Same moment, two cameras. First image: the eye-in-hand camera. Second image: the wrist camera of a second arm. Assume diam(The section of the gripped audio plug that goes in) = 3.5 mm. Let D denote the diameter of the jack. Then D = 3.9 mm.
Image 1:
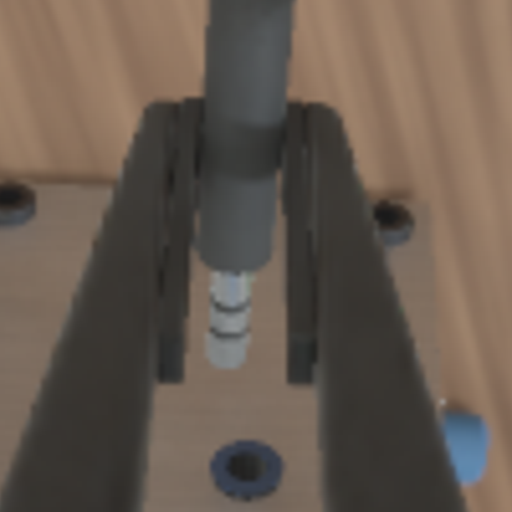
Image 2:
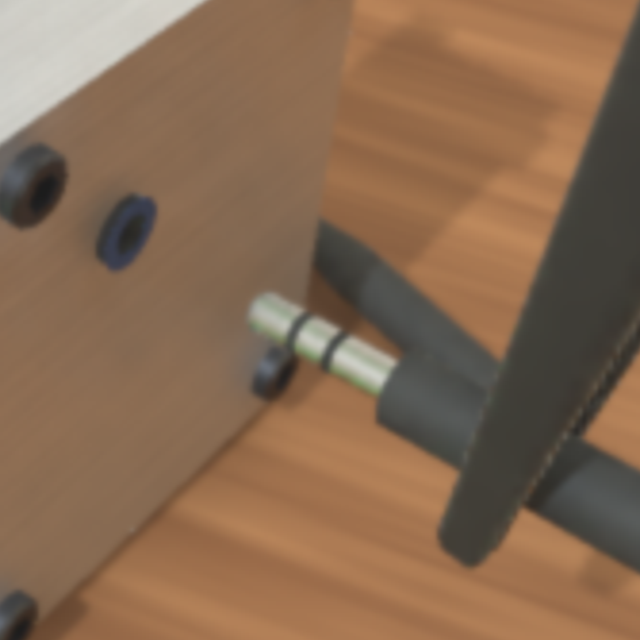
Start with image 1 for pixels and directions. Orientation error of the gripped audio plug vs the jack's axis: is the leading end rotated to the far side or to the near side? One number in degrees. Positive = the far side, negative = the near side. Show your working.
If it were straight, the gripped audio plug would be seen about 47° from end-on
It's seen about 42° from end-on
Its tail end leans 47 - 42 = 5° to the near side, so its leading end points to the far side
Final answer: 5
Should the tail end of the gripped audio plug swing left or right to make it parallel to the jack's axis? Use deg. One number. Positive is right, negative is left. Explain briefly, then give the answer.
Leading end at [226, 358]
30 mm back along its center line: [244, 100]
If it were straight, that would be at [228, 82]
The difference has a component of 16.3 px right
At about 12.65 px/mm, that's 16.3 / 12.65 = 1.3 mm
Its tail end leans asin(1.3 / 30) = 2° that way, so its leading end points left
Final answer: -2
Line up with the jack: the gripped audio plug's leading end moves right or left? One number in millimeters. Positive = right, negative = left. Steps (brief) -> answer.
Leading end at [226, 358], jack at [247, 466]
Gap along the axis ≈ 11.7 mm
Pushed straight in, it lands at [226, 447]
Its miss has a component of 21.3 px left
Scale that way ≈ 10.56 px/mm
Offset = 21.3 / 10.56 = 2.0 mm
Final answer: 2.0
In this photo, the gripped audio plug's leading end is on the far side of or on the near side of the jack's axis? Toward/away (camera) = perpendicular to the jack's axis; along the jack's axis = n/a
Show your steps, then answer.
Image 1: leading end at [226, 358], jack at [247, 466]
Image 2: leading end at [256, 308], jack at [130, 234]
Let g be the gap along the axis, d the offset away from image 1's camera, and s the offset to the right in image 1
s ≈ -2.0 mm
In image 1 it looks 9.8 mm out along the axis: 0.68 g + 0.73 d + 0.01 s = 9.8
In image 2 it looks 12.0 mm out along the axis: 0.91 g + 0.33 d - 0.27 s = 12.0
Solving: g = 11.7 mm, d = 2.6 mm
Final answer: Far side
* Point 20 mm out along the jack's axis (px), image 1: [249, 309]
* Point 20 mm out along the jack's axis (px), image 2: [330, 350]
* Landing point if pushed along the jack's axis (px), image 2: [144, 243]
